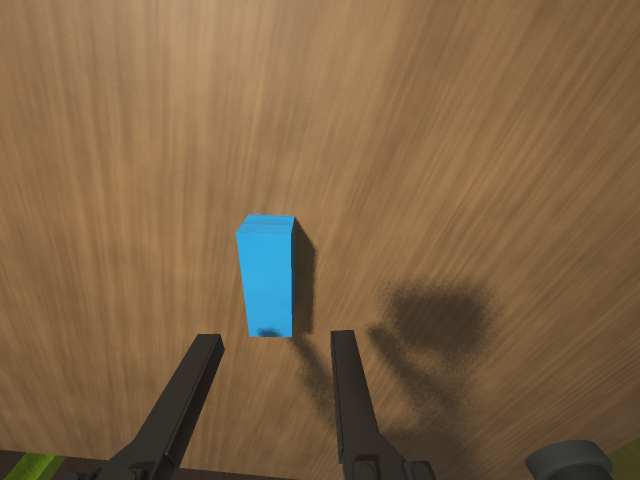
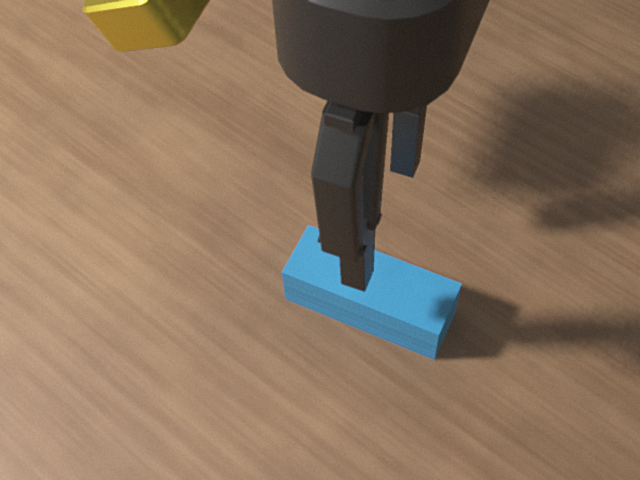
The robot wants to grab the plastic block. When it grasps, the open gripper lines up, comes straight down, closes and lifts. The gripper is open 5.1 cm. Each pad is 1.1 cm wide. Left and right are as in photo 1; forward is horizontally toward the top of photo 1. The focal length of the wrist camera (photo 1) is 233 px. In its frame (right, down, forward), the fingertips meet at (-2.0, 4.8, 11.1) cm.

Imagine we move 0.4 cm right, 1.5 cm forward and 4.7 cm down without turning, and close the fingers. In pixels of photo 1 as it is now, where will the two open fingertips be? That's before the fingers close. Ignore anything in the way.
(251, 262) and (333, 260)

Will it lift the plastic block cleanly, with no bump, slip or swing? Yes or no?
No
